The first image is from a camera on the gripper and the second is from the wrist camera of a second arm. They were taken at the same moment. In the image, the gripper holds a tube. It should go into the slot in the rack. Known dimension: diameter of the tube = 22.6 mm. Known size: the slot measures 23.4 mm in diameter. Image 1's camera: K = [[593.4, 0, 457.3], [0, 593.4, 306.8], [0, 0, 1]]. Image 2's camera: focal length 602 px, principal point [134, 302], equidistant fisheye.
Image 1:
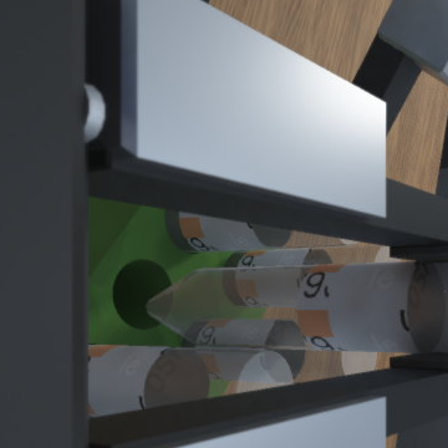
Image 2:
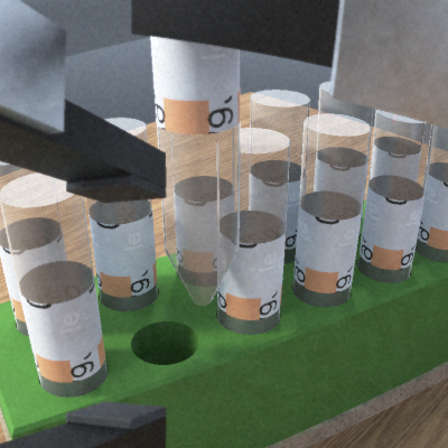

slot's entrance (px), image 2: [165, 342]
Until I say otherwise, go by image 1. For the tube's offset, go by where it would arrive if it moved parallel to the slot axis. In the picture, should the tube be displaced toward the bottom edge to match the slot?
No
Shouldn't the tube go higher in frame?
Yes
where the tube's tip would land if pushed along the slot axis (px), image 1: [110, 307]
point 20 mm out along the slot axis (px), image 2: [162, 294]
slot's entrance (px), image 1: [144, 294]
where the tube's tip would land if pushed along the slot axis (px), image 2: [202, 344]
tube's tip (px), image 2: [202, 300]
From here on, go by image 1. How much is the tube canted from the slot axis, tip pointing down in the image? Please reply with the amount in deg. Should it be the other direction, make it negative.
0
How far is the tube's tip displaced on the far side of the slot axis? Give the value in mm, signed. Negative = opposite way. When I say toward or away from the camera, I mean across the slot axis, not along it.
-12
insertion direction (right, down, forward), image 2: [0.08, 0.81, 0.58]
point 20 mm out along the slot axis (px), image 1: [190, 293]
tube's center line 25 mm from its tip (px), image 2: [201, 232]
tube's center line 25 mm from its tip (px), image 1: [219, 307]
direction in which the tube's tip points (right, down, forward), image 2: [0.08, 0.81, 0.58]
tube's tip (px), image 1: [154, 307]
